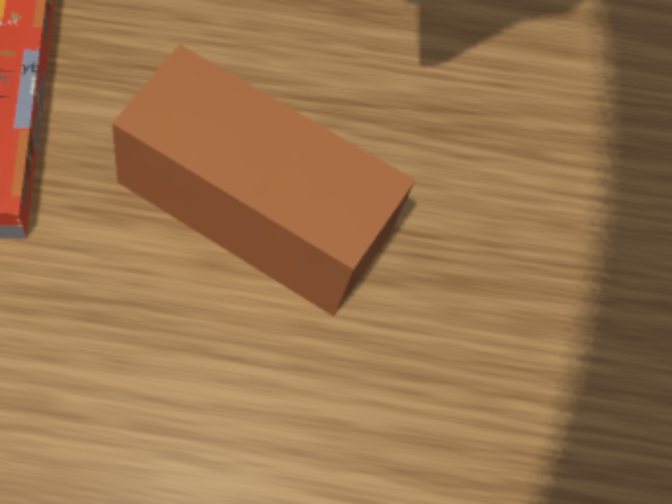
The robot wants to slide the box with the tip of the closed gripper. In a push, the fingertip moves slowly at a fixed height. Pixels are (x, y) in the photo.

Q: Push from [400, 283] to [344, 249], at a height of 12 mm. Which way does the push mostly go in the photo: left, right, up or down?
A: left

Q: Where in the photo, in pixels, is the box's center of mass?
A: [257, 181]

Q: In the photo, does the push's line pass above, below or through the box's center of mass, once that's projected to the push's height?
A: Through it

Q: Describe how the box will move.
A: It slides along with almost no turn.
